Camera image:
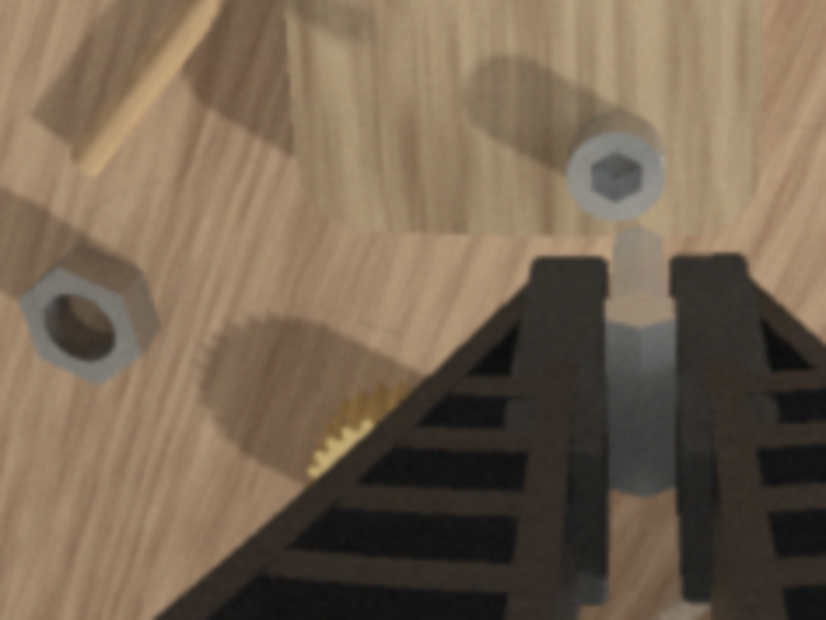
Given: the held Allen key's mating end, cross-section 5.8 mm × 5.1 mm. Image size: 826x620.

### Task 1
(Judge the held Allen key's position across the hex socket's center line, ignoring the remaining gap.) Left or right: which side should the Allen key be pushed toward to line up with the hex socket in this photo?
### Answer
left
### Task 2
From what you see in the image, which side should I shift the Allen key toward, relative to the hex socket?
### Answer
The left
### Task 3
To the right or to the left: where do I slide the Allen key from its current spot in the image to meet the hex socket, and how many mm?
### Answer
To the left, 2.4 mm
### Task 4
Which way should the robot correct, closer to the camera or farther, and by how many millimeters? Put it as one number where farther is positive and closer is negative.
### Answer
-3.2 mm
